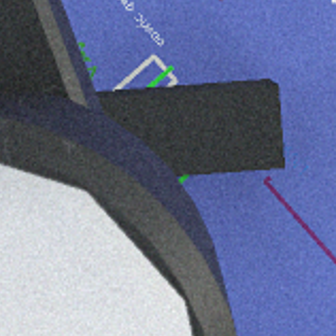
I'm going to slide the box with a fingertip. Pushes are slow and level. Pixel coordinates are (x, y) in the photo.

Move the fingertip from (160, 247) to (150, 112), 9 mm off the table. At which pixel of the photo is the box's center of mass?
(178, 128)

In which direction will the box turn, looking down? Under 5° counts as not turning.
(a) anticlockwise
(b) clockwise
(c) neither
b
